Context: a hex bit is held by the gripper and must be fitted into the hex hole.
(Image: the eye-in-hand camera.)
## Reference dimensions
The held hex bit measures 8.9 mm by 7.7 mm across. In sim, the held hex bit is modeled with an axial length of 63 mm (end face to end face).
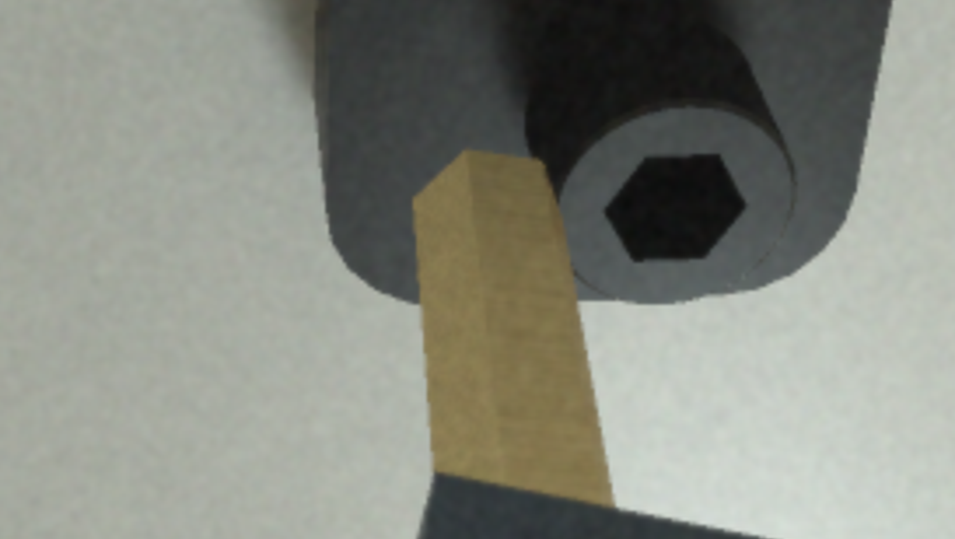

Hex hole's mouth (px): (675, 208)
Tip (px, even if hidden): (487, 204)
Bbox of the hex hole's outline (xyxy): [606, 154, 744, 261]
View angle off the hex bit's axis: 35 degrees
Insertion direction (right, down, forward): [-0.20, -0.51, 0.84]
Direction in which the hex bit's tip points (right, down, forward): [-0.14, -0.49, 0.86]
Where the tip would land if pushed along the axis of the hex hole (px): (479, 165)
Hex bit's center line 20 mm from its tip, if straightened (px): (540, 438)

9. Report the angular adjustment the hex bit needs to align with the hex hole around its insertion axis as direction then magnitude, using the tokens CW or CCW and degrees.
CCW 10

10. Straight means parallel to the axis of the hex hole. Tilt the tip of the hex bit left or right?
Left

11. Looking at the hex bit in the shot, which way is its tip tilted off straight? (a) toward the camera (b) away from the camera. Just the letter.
b

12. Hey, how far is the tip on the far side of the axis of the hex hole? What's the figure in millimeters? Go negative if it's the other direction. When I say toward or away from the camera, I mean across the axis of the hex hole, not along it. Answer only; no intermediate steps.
-7.4

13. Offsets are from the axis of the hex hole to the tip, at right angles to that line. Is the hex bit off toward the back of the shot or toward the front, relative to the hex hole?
Toward the front
